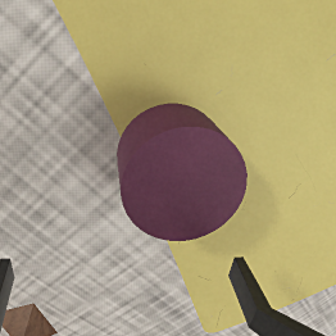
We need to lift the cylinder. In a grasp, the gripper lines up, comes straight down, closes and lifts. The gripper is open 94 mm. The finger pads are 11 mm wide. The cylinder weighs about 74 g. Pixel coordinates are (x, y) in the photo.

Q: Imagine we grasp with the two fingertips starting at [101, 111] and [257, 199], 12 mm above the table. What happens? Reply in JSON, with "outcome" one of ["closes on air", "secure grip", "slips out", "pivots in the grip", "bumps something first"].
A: {"outcome": "secure grip"}
